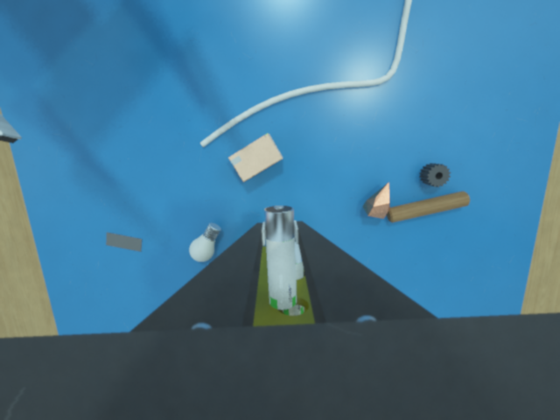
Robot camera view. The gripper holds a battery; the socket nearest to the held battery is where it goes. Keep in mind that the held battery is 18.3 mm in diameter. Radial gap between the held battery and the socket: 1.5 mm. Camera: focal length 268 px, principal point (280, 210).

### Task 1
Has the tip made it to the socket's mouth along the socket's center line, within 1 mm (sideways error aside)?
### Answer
Yes
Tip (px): (283, 301)
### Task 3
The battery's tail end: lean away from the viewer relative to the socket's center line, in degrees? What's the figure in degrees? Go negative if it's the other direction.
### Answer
-1
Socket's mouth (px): (292, 305)
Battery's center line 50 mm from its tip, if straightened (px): (279, 231)
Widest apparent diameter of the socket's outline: 32 px
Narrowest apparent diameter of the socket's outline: 19 px
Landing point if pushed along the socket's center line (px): (283, 302)
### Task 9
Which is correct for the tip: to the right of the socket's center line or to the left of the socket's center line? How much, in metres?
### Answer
Left, 0.0064 m
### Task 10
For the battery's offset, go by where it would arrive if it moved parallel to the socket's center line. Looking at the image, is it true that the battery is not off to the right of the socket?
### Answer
Yes
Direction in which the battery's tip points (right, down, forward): [0.04, 0.97, 0.25]
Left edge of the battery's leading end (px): (269, 302)
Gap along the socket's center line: 0.0003 m
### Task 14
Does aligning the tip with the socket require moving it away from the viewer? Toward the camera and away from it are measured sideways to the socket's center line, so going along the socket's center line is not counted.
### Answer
No
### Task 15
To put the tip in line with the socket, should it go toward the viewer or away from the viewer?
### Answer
Toward
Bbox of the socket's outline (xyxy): [276, 296, 308, 315]
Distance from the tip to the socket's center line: 0.0078 m
